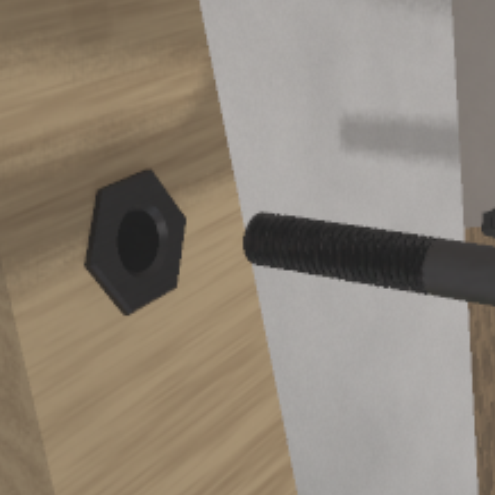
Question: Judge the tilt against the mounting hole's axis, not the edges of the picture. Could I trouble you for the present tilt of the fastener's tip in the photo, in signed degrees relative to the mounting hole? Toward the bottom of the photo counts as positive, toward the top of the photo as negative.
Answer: -9°
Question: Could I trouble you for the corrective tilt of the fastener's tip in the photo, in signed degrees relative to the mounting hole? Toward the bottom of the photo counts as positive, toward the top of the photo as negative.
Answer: +9°
